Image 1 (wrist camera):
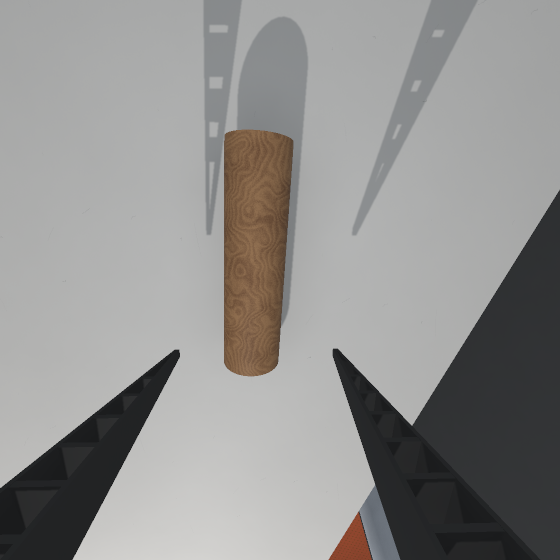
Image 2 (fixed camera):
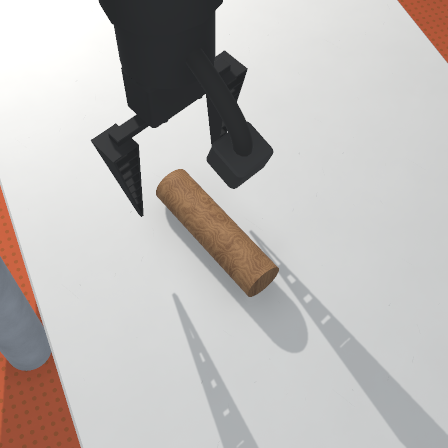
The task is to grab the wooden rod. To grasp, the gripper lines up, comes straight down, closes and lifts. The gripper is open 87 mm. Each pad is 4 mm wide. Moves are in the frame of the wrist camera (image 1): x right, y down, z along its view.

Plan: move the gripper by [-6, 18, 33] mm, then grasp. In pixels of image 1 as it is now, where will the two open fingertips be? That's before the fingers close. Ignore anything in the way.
[190, 365] and [314, 363]

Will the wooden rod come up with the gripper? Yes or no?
No
